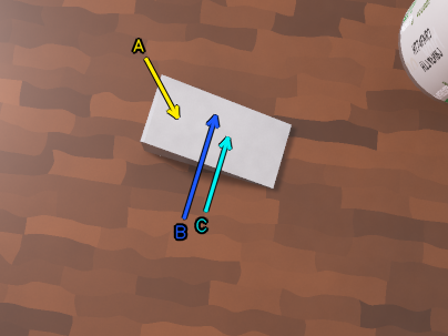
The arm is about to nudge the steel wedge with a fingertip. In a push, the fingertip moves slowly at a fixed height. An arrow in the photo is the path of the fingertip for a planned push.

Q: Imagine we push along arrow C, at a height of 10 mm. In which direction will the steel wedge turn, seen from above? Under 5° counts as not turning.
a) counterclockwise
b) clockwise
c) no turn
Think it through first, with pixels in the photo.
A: The push goes from (205, 210) to (227, 138).
In the photo, it goes mostly up.
The center of mass is at (200, 129).
The push's line passes right of the center of mass.
Pushing up, right of the center of mass, turns it counterclockwise.
Answer: a
